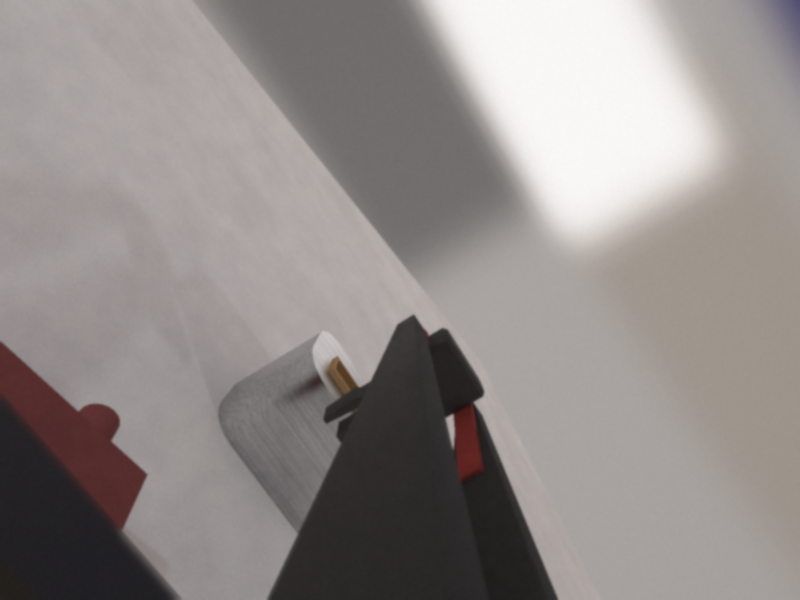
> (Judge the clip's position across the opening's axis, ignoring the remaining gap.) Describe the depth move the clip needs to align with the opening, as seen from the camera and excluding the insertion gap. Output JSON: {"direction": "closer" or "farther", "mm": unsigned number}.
{"direction": "farther", "mm": 31.9}
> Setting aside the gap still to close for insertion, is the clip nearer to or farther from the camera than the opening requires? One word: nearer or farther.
nearer
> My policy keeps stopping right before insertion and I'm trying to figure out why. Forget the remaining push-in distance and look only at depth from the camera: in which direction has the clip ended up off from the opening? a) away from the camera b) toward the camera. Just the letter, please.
b
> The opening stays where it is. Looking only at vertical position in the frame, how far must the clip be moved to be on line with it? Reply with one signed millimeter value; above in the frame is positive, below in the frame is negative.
+11.0 mm
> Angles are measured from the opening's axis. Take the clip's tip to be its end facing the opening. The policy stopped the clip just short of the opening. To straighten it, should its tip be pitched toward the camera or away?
Its tip should be pitched away from the camera.
